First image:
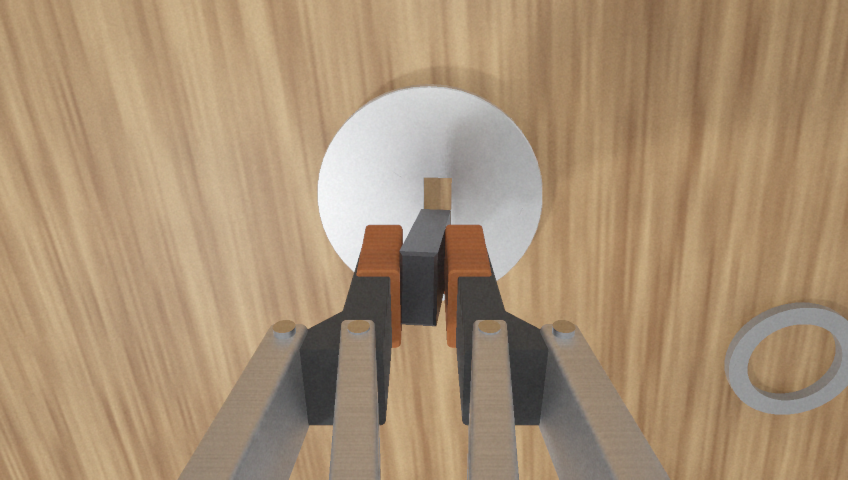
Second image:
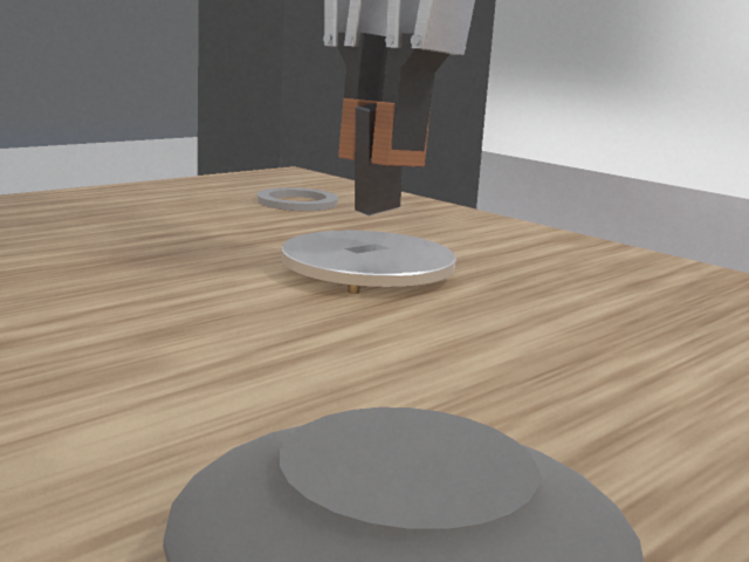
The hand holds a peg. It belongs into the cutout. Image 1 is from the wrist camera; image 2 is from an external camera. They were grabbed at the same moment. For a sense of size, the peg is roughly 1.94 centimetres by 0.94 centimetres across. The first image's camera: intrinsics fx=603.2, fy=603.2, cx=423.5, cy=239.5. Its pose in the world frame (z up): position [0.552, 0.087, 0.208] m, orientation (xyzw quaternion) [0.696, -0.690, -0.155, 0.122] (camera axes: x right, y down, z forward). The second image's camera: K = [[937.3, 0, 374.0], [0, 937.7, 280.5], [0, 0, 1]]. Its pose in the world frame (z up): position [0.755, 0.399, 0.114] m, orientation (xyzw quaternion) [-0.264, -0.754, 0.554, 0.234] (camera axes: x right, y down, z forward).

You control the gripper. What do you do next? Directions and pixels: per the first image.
Swing the peg's rear end 4 degrees right and 6 degrees to the far side, pivoting on its tip. Move the peg 5.2 mm to the near side. Then push it straight in.
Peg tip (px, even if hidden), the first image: (435, 238)
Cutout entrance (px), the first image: (437, 205)
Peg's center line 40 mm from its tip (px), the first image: (421, 280)
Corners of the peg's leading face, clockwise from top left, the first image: (423, 210), (448, 211), (447, 265), (423, 264)
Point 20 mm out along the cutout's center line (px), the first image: (435, 226)
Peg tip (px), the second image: (377, 209)
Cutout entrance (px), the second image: (366, 248)
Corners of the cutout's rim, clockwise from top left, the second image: (343, 248), (376, 243), (389, 248), (356, 253)
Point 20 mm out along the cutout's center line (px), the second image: (369, 205)
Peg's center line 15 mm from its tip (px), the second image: (378, 177)
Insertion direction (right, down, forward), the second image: [-0.06, 0.96, 0.28]
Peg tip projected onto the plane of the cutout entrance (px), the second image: (375, 247)
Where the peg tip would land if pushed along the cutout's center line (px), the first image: (437, 219)
